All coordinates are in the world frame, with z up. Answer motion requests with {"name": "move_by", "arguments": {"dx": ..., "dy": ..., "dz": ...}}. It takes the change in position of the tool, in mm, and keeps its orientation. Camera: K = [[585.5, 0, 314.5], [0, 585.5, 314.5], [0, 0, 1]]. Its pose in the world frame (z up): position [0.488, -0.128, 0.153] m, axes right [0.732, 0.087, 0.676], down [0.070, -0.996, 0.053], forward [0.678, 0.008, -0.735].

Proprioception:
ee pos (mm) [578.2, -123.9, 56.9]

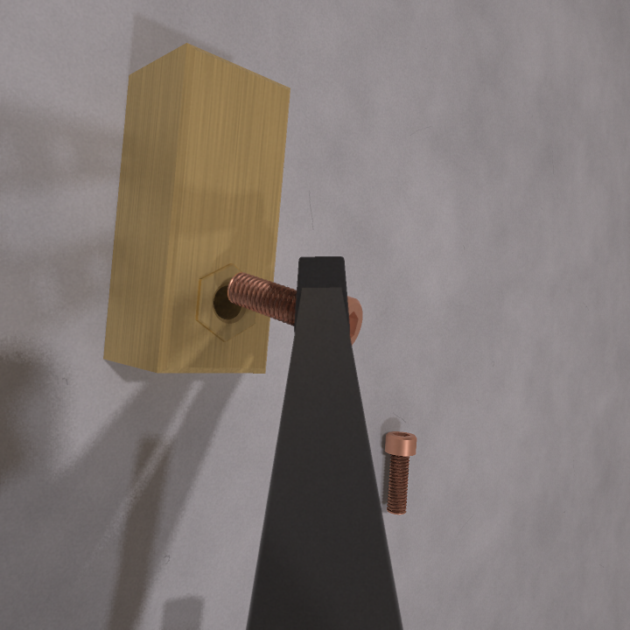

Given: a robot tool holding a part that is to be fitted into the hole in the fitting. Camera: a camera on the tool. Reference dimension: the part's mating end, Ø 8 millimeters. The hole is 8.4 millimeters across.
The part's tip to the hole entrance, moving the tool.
{"name": "move_by", "arguments": {"dx": 1.7, "dy": -3.6, "dz": -5.1}}
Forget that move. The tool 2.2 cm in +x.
{"name": "move_by", "arguments": {"dx": 22.0, "dy": 0.0, "dz": 0.0}}
